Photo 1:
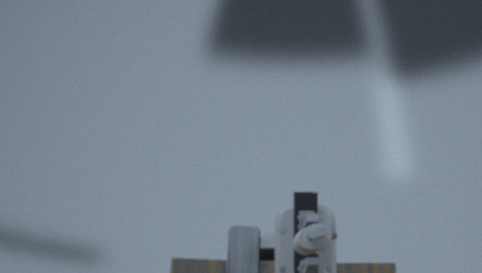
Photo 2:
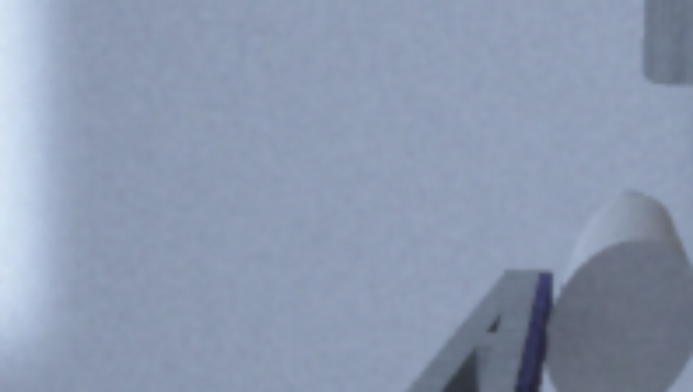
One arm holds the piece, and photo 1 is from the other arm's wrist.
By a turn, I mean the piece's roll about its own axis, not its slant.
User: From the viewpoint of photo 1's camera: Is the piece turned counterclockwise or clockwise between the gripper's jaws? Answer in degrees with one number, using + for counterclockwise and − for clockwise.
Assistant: 19
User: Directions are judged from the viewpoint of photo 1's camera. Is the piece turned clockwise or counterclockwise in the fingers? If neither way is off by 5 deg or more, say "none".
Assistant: counterclockwise
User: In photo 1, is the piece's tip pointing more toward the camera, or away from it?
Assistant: toward
